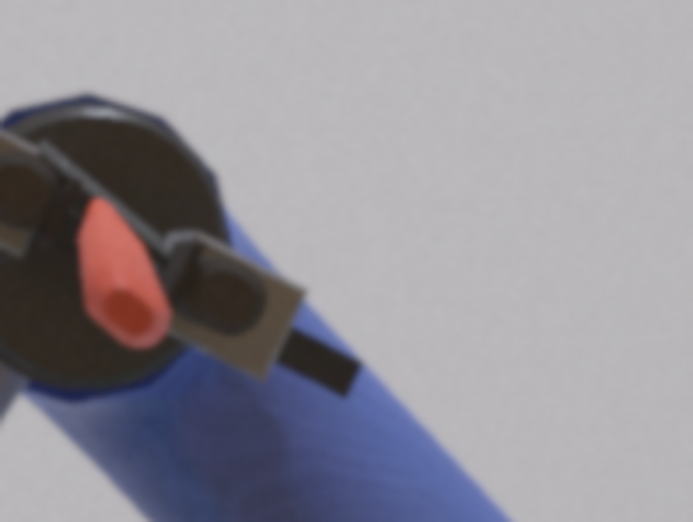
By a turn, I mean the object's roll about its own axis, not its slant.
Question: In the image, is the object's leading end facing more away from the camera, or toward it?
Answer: Toward
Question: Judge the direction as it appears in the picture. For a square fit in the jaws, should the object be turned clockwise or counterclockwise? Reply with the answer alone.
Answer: Counterclockwise
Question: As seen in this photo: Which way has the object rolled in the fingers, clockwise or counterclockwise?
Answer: Clockwise
